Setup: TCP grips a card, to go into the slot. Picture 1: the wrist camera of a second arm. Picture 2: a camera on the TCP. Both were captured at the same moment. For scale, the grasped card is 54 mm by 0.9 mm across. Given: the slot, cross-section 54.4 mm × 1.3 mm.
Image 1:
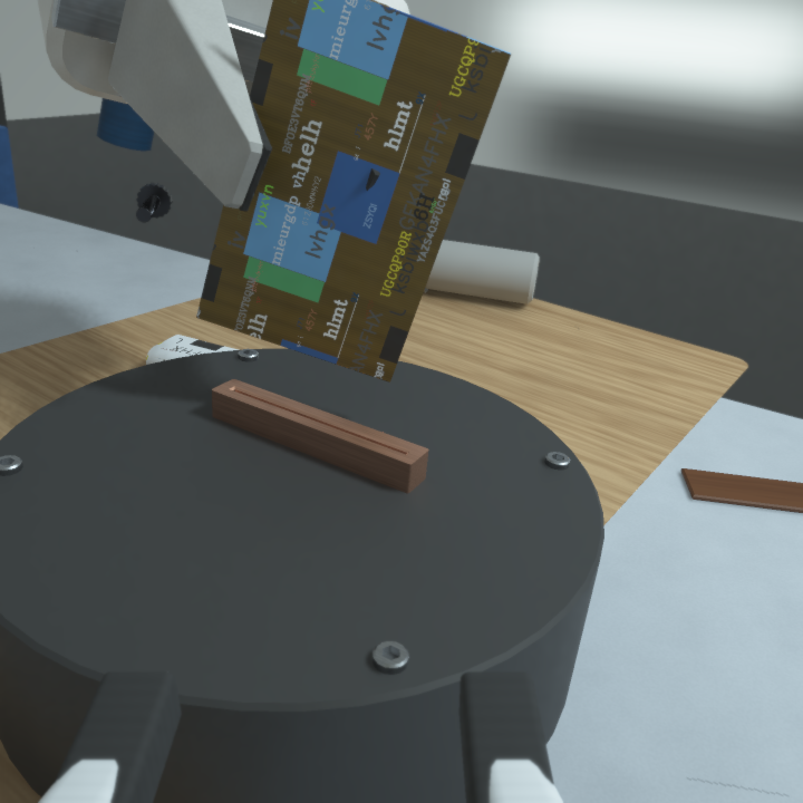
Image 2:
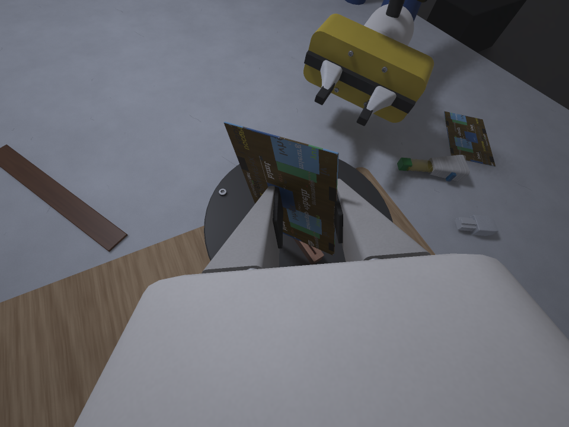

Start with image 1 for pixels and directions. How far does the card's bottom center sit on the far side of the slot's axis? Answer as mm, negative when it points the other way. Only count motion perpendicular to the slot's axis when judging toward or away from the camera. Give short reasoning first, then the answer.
Image 1: bottom at (294, 350), slot at (315, 418)
Image 2: bottom at (296, 238), slot at (294, 223)
Let g be the gap along the axis, d the offset away from image 1's camera, and s the offset to the right in image 1
s ≈ -5.8 mm
In image 1 it looks 18.0 mm out along the axis: 0.88 g + 0.47 d + 0.01 s = 18.0
In image 2 it looks -9.4 mm out along the axis: 0.46 g - 0.88 d + 0.1 s = -9.4
Solving: g = 11.9 mm, d = 16.2 mm
=> 16.2

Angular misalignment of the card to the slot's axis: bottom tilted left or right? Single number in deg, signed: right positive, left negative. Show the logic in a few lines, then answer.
Bottom at (294, 350)
50 mm back along its center line: (350, 167)
If it were straight, that would be at (299, 157)
The difference has a component of 51.4 px right
At about 4.2 px/mm, that's 51.4 / 4.2 = 12.2 mm
Its upper end leans asin(12.2 / 50) = 14° that way, so its bottom points left
=> -14

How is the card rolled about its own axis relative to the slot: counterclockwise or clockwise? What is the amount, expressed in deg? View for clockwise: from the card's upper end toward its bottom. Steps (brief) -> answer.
Across its bottom, its midline runs from (201, 319) to (385, 380)
Matched to the slot, that would run from (223, 308) to (371, 395)
So it's rolled about 27° counterclockwise
=> Counterclockwise, 27°

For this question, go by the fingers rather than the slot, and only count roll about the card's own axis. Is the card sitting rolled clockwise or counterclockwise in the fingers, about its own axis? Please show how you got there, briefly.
Across its bottom, its midline runs from (201, 319) to (385, 380)
Square in the fingers, that would run from (201, 341) to (375, 357)
So it's rolled about 32° clockwise
=> Clockwise

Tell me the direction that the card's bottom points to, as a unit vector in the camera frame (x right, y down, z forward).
[-0.33, 0.85, 0.41]

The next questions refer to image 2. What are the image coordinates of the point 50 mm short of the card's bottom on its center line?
(287, 192)

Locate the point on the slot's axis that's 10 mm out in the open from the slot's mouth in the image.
(296, 217)

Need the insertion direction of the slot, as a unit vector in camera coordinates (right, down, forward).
[-0.09, 0.50, 0.86]

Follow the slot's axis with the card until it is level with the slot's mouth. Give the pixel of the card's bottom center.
(294, 245)

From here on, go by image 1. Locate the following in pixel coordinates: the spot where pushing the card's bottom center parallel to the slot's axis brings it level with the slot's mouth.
(293, 389)
